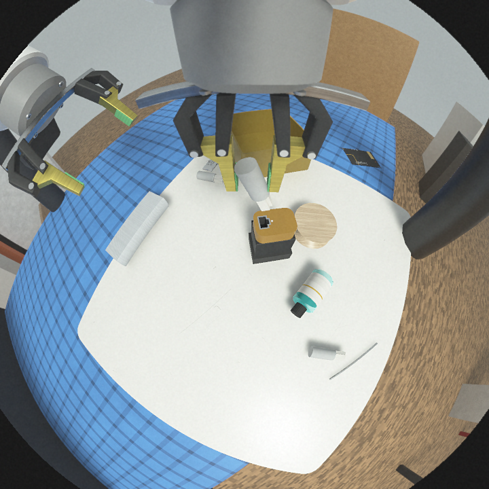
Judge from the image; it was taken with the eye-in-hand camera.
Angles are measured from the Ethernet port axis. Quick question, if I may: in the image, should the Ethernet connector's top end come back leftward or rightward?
It should come back 19° rightward.

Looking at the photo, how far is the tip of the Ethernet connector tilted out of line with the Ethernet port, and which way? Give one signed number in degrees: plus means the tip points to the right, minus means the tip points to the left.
19°

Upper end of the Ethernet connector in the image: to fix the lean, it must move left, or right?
right

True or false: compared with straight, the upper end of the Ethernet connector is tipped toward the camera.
True

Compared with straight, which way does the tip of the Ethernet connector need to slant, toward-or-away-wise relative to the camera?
Toward the camera

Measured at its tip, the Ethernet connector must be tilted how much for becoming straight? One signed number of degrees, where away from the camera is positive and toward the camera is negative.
-6°

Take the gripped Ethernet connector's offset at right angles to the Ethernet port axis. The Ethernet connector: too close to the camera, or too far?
Too close

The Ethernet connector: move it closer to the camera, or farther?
Farther

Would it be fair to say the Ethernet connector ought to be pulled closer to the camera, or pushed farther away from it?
pushed

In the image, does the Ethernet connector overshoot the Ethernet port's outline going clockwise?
Yes.
